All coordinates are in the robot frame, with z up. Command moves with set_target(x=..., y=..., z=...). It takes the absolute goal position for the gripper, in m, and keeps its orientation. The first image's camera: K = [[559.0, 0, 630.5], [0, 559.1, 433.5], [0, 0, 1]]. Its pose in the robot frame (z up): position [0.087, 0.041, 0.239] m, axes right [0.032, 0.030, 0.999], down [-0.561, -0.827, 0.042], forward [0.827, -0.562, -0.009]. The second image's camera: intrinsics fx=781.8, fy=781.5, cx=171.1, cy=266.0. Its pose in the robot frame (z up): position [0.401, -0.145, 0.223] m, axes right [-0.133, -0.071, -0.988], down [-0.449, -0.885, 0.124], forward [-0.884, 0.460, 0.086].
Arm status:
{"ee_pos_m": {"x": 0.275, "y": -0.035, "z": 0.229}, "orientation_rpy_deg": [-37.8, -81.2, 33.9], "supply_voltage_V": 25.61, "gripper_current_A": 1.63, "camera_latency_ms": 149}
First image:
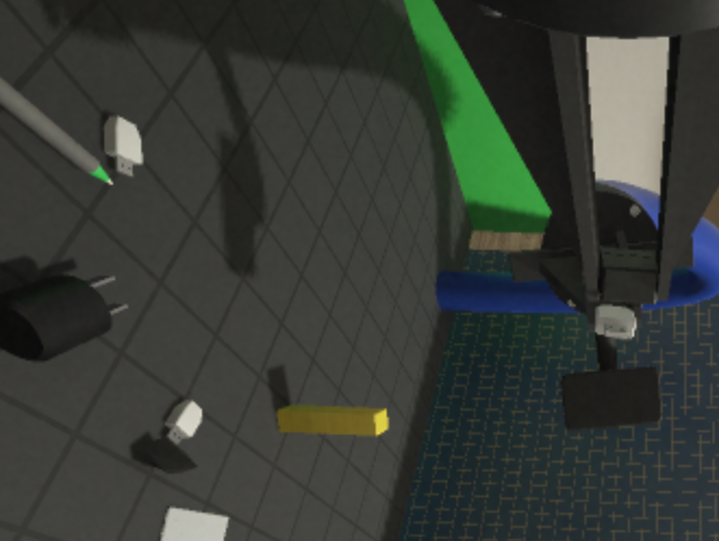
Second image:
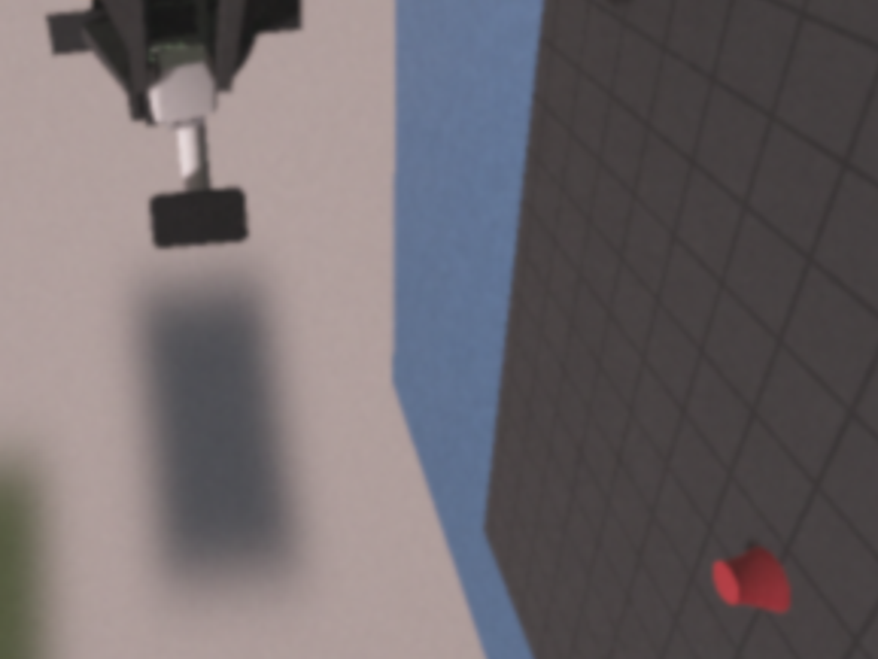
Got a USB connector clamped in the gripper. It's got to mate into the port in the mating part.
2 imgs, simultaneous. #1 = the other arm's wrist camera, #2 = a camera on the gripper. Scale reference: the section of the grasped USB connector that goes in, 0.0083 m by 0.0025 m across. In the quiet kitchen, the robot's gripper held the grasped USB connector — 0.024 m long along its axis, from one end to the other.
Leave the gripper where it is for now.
set_target(x=0.275, y=-0.035, z=0.229)
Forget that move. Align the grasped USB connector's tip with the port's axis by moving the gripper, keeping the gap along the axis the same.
set_target(x=0.277, y=-0.011, z=0.231)
